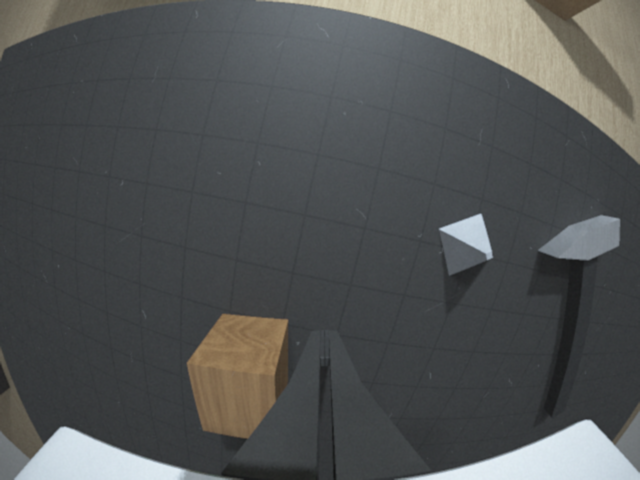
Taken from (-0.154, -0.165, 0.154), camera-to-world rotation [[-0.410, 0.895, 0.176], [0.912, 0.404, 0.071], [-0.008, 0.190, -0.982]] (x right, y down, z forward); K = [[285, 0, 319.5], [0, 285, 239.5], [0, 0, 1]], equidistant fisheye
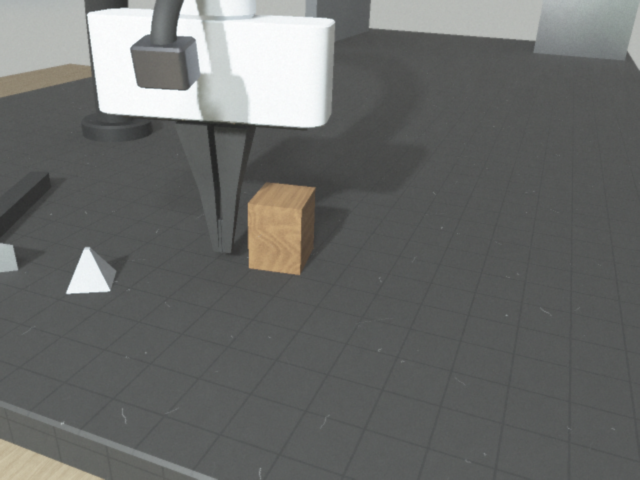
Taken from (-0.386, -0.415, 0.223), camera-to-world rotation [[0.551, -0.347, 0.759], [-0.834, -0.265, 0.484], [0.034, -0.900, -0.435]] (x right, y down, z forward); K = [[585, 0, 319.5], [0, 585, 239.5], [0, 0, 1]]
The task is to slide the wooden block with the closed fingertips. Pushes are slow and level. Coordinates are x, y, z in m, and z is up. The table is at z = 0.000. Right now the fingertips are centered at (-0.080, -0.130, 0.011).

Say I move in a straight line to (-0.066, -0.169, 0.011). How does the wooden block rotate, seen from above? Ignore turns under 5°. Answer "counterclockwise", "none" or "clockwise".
counterclockwise
